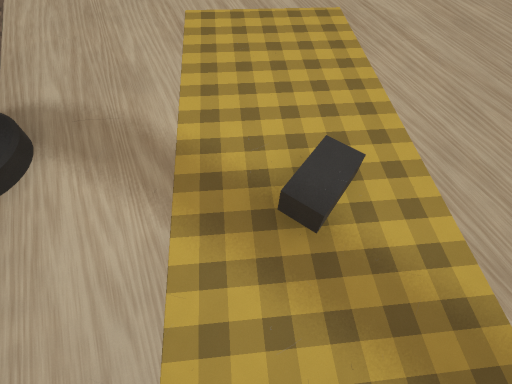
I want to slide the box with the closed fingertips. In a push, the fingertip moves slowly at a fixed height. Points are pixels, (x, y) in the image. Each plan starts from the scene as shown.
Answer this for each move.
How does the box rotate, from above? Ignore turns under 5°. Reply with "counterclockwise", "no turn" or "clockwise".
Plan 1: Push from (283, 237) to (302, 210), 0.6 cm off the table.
no turn
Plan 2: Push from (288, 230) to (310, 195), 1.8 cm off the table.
no turn
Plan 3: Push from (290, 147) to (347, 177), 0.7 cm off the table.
clockwise
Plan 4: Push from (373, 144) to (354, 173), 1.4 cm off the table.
clockwise
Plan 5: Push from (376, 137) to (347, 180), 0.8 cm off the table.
clockwise
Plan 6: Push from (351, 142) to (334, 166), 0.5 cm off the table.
no turn
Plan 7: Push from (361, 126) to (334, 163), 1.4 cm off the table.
no turn
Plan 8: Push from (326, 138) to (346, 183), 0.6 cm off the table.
clockwise
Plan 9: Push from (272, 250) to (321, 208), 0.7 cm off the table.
counterclockwise
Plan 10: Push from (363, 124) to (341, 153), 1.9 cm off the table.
no turn
